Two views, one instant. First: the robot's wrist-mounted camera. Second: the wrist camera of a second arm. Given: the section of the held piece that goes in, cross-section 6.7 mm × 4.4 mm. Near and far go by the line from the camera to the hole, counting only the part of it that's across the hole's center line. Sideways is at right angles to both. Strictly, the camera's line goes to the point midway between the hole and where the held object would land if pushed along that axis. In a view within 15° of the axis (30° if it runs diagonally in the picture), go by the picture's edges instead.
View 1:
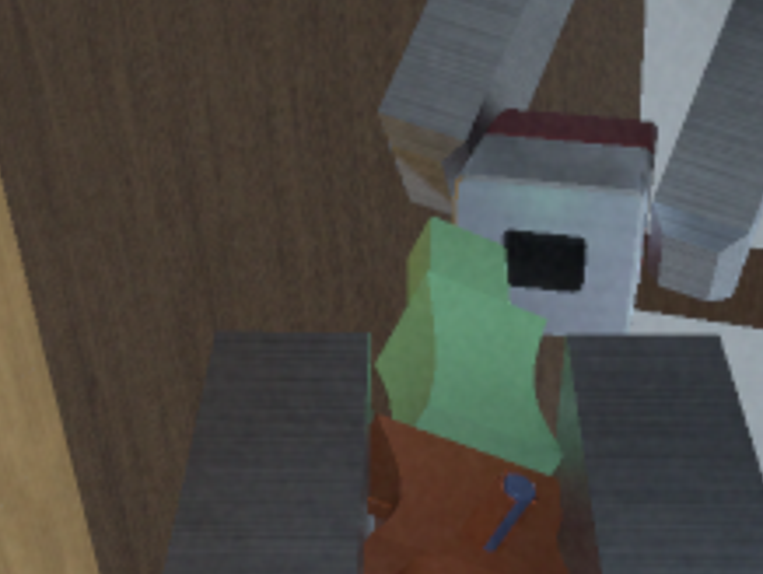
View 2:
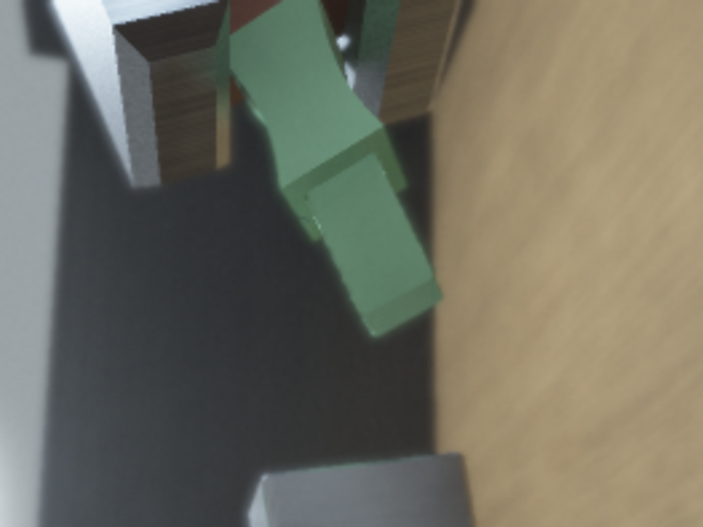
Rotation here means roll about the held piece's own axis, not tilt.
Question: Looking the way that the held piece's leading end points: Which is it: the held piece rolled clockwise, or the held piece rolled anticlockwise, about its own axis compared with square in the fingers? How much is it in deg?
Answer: clockwise, 25°
